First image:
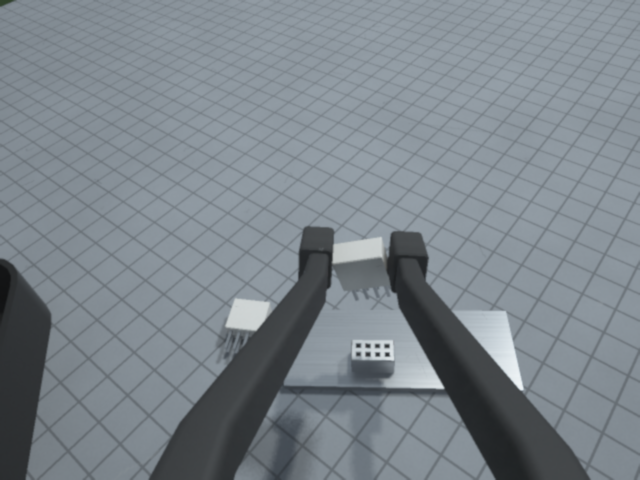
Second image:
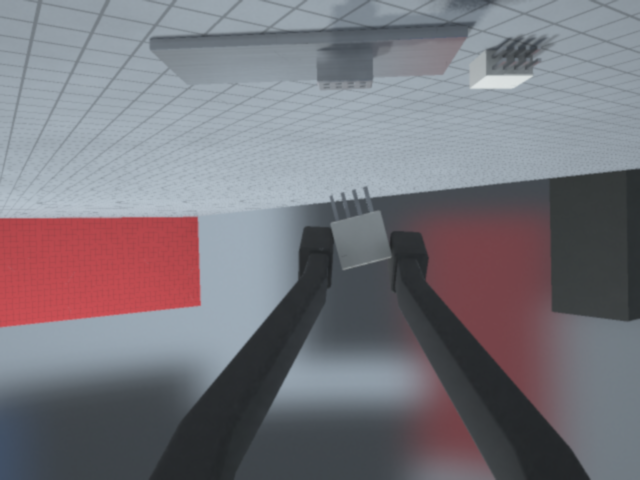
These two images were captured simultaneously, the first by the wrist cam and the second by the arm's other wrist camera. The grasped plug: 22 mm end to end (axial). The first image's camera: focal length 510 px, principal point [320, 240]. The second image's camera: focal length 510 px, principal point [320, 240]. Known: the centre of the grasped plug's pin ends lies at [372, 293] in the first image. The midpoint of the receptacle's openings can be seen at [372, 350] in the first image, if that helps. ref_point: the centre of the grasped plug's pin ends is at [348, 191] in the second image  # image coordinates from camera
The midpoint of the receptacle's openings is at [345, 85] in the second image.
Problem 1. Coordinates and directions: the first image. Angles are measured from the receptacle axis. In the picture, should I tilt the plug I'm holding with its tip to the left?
Yes
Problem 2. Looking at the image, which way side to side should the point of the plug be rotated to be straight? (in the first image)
Left
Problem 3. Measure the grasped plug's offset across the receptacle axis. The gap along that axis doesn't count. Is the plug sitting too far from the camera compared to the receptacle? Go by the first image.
Yes
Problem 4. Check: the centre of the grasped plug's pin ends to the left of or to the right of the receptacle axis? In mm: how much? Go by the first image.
left, 0.2 mm
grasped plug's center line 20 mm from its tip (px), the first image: [358, 254]
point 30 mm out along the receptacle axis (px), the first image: [373, 303]
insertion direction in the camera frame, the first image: [0.07, 0.67, 0.74]
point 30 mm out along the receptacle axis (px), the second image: [347, 188]
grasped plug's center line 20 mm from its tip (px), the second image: [364, 256]
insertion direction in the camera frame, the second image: [-0.03, -1.00, -0.02]
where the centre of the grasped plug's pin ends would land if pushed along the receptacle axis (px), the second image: [345, 89]
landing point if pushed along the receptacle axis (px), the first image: [372, 341]
